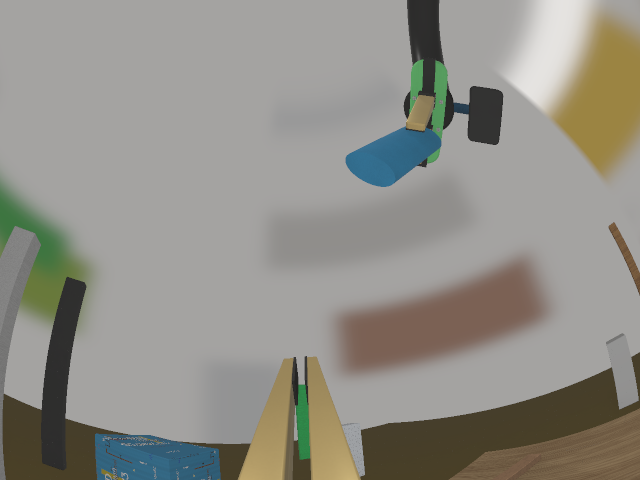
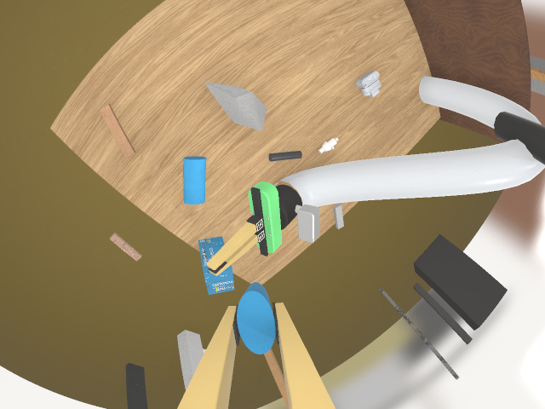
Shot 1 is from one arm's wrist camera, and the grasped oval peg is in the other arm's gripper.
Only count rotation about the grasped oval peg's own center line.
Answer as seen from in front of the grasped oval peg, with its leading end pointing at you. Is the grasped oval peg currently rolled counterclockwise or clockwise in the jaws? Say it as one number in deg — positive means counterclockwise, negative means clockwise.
-4

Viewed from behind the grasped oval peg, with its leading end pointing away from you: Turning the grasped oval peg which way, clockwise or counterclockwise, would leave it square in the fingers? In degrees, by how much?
Clockwise, 4 deg

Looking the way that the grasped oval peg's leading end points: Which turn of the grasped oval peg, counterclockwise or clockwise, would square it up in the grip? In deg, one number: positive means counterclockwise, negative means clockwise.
-4
